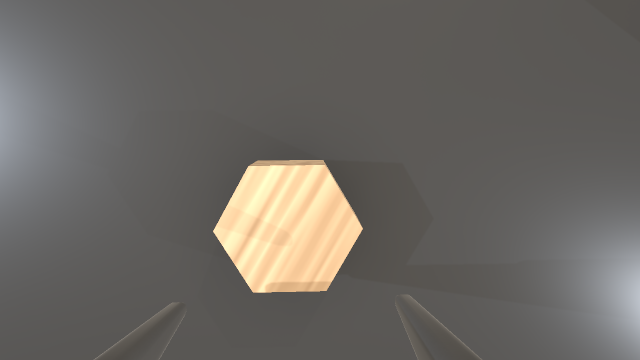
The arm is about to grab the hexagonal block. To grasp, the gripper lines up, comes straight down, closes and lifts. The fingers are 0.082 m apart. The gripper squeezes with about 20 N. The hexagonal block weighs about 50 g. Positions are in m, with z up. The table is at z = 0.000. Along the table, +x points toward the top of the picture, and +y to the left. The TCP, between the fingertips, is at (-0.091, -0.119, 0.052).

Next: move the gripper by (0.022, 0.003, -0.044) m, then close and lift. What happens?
It's held firmly, and lifts cleanly.
